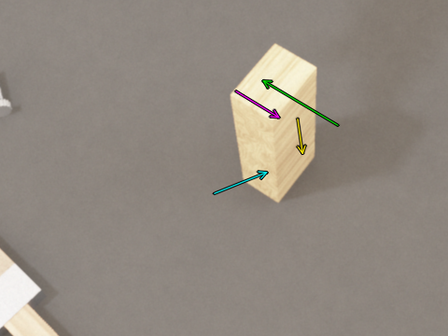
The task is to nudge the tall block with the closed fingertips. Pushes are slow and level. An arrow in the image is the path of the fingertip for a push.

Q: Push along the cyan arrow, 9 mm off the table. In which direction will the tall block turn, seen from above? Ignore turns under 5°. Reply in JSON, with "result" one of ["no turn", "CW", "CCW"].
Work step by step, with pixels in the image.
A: The push goes from (214, 193) to (266, 172).
In the image, it goes mostly right.
The center of mass is at (276, 129). Projected to the push's height, it's at (278, 162).
The push's line passes through the center of mass.
Pushing right, through the center of mass, slides it with almost no turn.
Answer: {"result": "no turn"}
